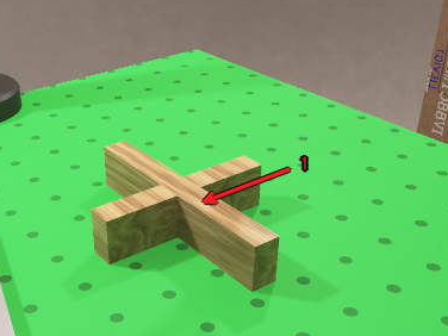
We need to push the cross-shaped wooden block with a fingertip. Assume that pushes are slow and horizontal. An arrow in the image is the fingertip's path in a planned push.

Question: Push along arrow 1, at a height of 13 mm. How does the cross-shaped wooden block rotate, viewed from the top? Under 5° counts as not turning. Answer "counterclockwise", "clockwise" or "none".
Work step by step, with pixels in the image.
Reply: The push goes from (288, 169) to (205, 201).
In the image, it goes mostly left.
The center of mass is at (180, 207).
The push's line passes through the center of mass.
Pushing left, through the center of mass, slides it with almost no turn.
Answer: none
